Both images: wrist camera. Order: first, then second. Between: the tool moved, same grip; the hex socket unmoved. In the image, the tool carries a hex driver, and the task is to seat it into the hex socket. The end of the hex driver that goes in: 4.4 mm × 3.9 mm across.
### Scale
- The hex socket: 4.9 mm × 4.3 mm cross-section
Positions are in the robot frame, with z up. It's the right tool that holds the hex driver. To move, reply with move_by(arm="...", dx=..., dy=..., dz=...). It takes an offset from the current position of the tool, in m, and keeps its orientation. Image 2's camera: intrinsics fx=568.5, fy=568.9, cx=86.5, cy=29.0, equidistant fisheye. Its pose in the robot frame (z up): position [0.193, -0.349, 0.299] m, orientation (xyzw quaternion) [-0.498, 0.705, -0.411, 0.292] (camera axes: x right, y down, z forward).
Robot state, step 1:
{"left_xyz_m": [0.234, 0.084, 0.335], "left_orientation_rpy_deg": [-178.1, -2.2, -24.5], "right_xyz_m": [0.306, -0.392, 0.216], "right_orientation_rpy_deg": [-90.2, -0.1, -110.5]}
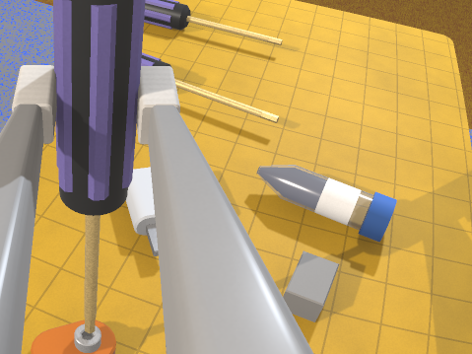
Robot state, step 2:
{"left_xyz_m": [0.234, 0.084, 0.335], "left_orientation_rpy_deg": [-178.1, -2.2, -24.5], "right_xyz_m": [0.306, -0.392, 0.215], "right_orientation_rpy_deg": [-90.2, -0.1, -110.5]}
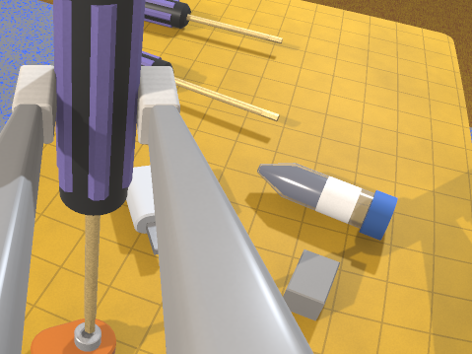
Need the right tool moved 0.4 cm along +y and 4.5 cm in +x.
move_by(arm="right", dx=0.045, dy=0.004, dz=0.000)
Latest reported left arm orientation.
[-178.1, -2.2, -24.5]
